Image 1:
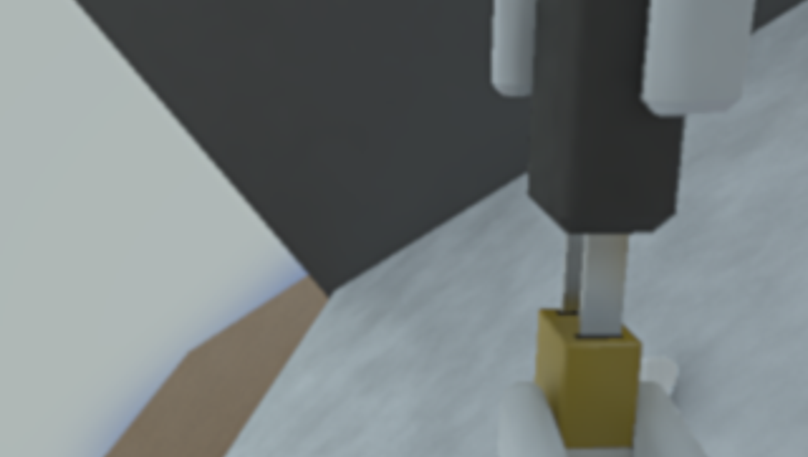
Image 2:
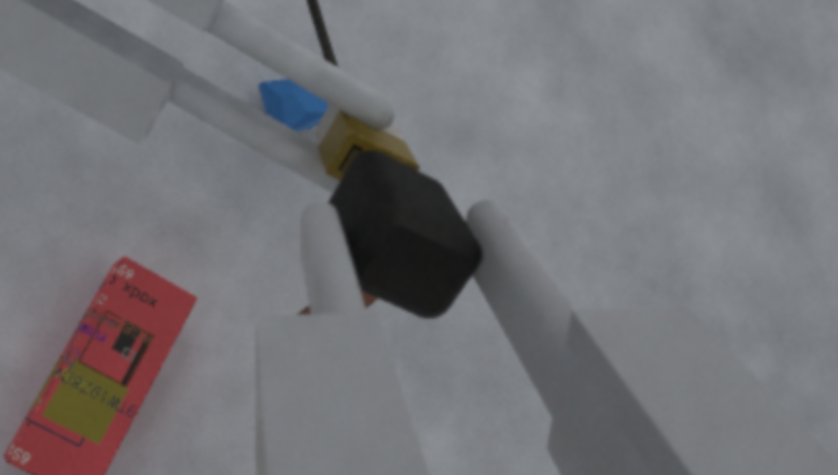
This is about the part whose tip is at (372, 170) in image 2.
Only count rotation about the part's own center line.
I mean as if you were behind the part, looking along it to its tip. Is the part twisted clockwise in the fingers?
Yes
